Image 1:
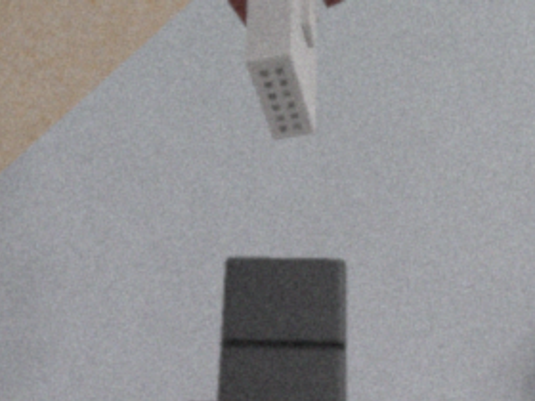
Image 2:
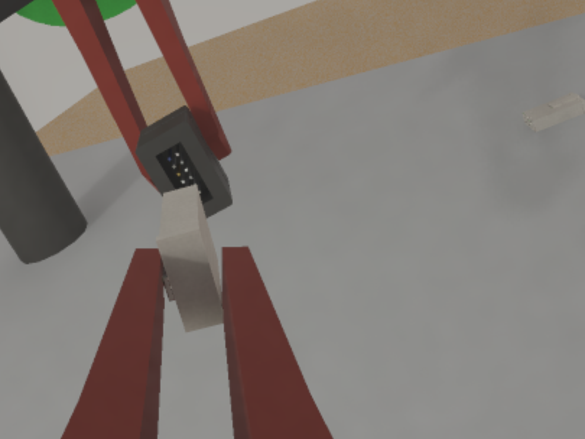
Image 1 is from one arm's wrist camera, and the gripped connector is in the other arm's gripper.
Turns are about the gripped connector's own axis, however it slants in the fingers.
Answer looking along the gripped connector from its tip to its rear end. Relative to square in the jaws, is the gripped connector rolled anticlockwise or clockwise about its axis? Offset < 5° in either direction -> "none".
Clockwise
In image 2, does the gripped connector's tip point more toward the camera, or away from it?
Away
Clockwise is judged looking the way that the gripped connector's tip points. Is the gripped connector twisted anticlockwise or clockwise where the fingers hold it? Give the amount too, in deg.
15° anticlockwise
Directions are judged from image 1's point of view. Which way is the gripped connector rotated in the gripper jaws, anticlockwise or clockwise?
Clockwise
